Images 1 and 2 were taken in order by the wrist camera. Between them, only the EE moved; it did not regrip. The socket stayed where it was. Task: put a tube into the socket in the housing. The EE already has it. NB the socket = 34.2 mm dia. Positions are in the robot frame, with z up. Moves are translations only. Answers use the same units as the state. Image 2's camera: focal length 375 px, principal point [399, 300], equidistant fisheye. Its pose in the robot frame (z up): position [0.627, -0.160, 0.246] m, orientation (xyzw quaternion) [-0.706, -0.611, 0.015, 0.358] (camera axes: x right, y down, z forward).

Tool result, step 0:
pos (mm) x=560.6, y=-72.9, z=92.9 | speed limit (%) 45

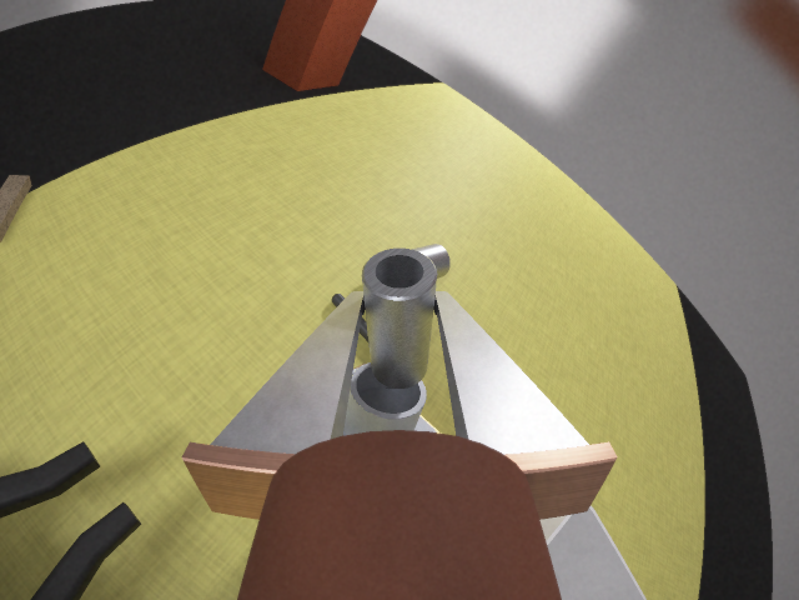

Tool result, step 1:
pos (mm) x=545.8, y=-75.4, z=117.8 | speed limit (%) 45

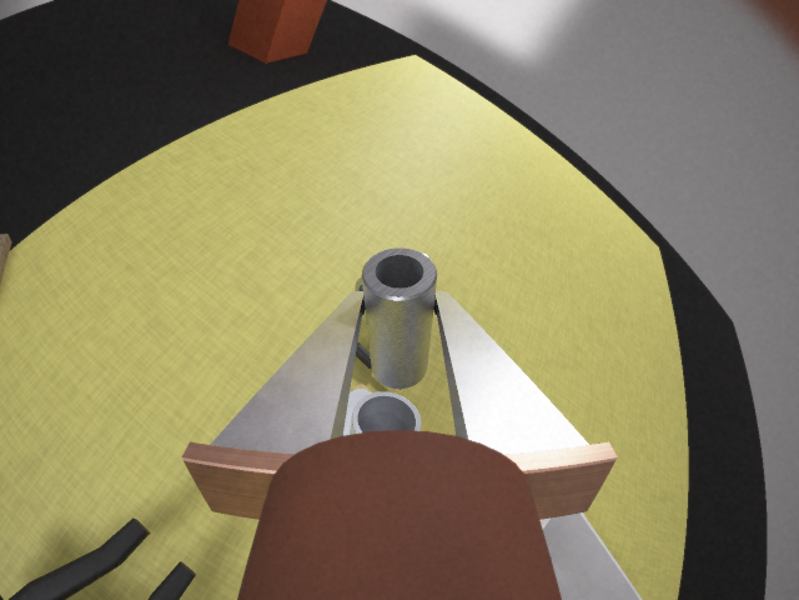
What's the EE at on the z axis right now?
117.8
